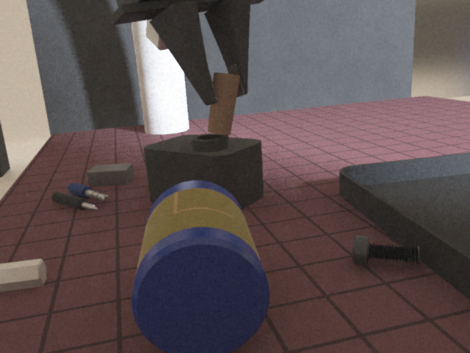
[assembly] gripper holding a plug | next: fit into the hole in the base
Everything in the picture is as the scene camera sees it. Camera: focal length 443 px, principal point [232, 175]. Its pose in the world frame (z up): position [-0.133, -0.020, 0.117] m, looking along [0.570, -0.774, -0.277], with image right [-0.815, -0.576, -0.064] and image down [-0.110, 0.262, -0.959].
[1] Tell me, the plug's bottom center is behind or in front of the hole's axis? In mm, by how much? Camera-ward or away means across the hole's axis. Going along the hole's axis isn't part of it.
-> Can't tell exactly from this view: somewhere between 7 mm in front and 10 mm behind. A closer look or another angle would help.
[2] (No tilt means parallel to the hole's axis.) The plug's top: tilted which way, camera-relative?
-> Away from the camera.
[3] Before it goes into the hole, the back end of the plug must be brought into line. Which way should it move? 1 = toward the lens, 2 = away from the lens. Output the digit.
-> 1
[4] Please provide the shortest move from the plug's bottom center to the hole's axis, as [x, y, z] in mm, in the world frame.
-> [8.5, 0.9, 0.0]
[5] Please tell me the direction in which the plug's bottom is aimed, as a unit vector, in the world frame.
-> [0.09, 0.21, -0.97]
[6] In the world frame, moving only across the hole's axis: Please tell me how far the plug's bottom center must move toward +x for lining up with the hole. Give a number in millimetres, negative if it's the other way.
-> 8
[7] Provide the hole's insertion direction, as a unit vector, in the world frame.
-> [0.00, 0.00, -1.00]
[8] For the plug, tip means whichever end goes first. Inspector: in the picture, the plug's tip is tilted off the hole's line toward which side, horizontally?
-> Left
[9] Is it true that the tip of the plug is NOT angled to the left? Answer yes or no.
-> no
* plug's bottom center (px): [219, 133]
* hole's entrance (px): [209, 136]
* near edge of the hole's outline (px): [209, 139]
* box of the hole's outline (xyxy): [197, 134, 222, 139]
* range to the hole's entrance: 33.7 cm
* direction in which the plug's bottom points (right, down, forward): [-0.14, 0.98, 0.16]
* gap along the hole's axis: 3 mm
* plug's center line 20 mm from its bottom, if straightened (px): [217, 106]
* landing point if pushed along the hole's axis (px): [219, 137]
